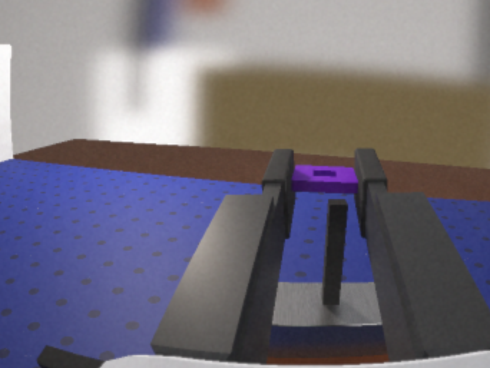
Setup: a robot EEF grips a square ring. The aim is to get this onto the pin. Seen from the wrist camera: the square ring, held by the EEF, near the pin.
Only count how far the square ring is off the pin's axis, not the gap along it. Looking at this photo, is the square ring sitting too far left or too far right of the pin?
It's sitting too far left.
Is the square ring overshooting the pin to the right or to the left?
left
